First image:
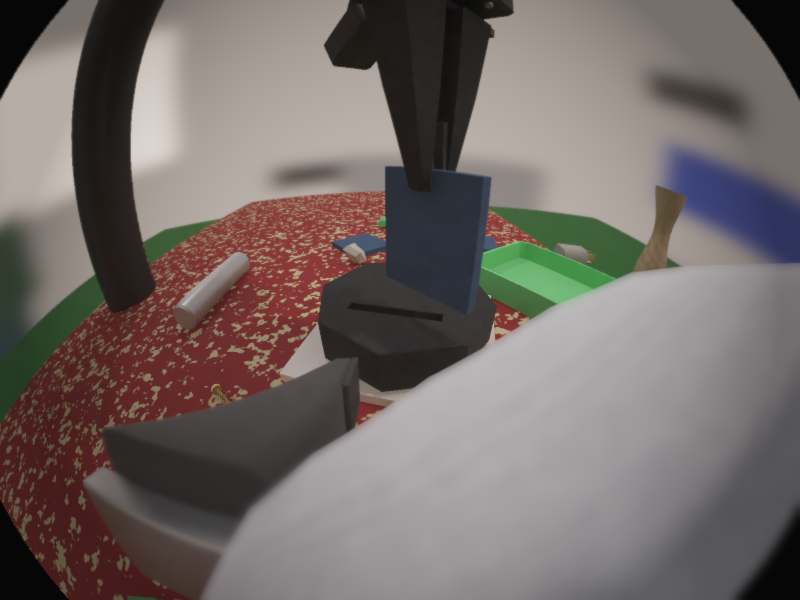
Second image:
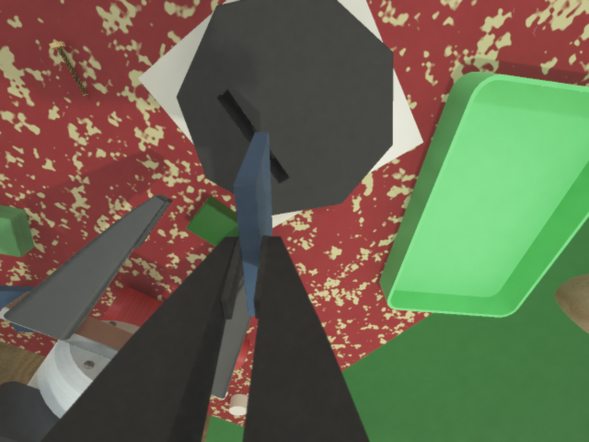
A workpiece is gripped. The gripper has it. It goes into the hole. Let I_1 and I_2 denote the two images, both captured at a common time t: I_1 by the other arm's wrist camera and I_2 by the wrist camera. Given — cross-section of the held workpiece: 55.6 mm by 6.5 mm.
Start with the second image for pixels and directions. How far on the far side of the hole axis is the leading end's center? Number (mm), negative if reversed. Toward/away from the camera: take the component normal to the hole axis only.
16.1
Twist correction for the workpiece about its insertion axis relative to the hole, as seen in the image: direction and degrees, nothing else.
counterclockwise 33°
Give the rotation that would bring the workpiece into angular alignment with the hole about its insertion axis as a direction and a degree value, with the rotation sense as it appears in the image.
anticlockwise 33 deg
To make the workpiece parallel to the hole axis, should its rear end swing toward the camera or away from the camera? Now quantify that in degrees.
0 degrees
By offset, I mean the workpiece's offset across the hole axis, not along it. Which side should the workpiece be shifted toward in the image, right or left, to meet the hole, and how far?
Left, 10.6 mm
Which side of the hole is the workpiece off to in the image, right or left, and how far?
Right, 10.6 mm
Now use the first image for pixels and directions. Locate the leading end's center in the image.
(426, 291)
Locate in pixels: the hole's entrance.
(394, 311)
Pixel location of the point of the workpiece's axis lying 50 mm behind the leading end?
(431, 194)
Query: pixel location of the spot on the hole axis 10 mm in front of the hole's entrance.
(394, 296)
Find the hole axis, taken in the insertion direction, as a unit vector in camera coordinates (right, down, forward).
[-0.01, 0.86, 0.51]
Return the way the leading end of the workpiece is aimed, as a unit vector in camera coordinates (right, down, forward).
[-0.01, 0.86, 0.52]
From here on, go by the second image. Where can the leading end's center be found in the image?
(264, 185)
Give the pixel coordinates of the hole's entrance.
(255, 140)
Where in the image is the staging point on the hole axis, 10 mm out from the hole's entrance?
(253, 146)
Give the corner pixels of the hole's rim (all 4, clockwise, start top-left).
(216, 98), (227, 89), (289, 177), (279, 183)
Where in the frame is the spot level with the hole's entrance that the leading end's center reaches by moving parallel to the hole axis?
(267, 172)
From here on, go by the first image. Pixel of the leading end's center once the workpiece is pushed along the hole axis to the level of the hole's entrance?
(424, 320)
